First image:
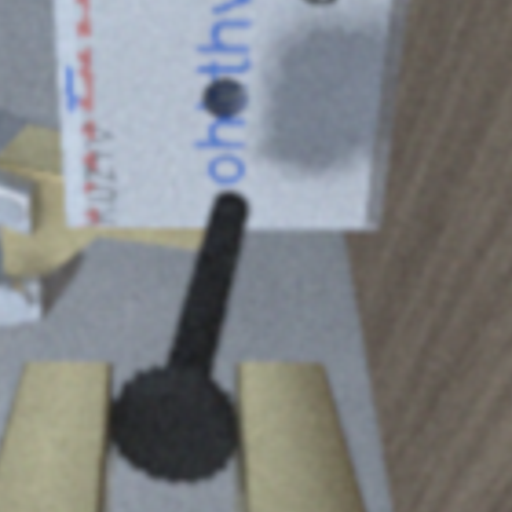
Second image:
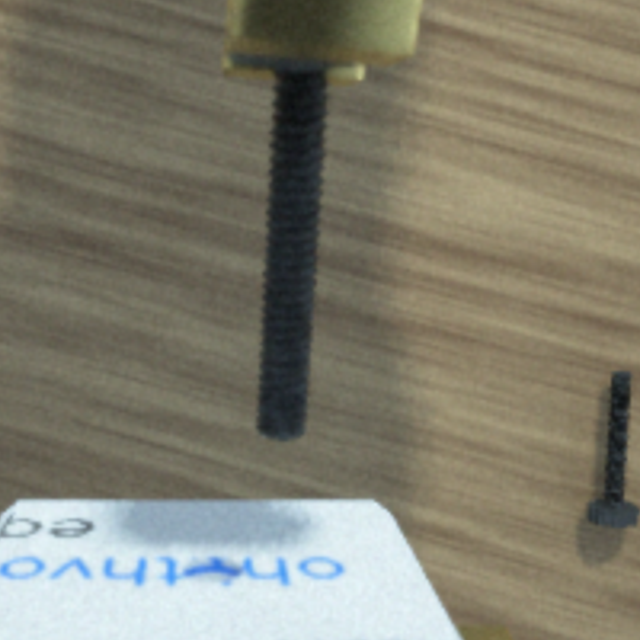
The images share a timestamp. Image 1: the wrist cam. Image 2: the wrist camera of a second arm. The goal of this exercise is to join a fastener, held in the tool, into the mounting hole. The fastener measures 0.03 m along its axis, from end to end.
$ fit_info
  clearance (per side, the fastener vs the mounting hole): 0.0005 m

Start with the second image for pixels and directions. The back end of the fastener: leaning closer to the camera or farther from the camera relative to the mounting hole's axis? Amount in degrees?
closer, 11 deg
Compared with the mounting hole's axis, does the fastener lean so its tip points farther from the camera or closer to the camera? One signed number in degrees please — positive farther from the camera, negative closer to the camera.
11
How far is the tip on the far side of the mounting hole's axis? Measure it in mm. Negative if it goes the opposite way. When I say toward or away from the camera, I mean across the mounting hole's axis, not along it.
1
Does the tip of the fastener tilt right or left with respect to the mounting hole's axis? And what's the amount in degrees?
left, 1 deg
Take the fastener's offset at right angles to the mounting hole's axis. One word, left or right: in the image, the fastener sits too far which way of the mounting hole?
right
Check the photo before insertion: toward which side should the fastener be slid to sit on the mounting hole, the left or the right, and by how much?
The left, 5 mm
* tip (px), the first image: [231, 205]
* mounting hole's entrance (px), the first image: [225, 98]
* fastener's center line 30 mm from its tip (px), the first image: [170, 438]
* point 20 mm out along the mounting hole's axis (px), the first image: [233, 209]
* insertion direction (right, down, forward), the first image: [-0.01, -0.52, 0.86]
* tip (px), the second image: [280, 430]
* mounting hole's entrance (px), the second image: [212, 569]
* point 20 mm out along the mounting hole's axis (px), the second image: [213, 327]
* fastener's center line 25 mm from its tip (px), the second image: [300, 95]
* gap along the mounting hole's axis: 12 mm
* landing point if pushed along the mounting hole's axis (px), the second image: [277, 568]
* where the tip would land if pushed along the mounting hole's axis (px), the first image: [226, 141]
